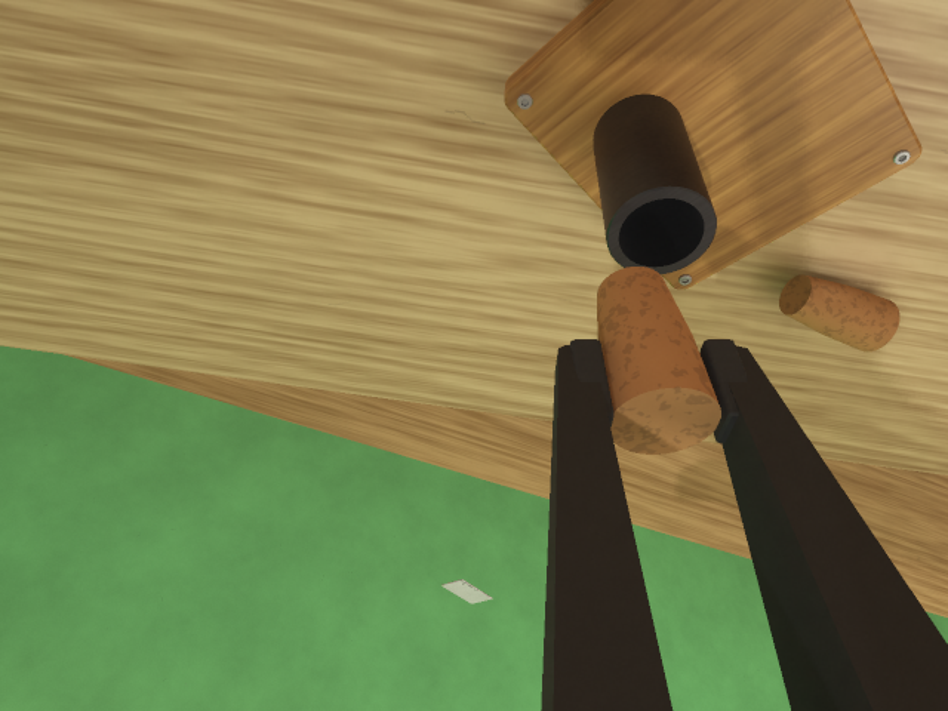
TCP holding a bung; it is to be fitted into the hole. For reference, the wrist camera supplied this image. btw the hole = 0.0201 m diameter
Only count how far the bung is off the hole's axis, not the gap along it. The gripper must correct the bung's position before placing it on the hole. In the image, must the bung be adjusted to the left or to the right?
To the right
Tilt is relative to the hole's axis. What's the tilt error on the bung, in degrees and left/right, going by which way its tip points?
3° left
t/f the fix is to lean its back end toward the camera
true
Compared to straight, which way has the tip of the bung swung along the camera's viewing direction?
Toward the camera
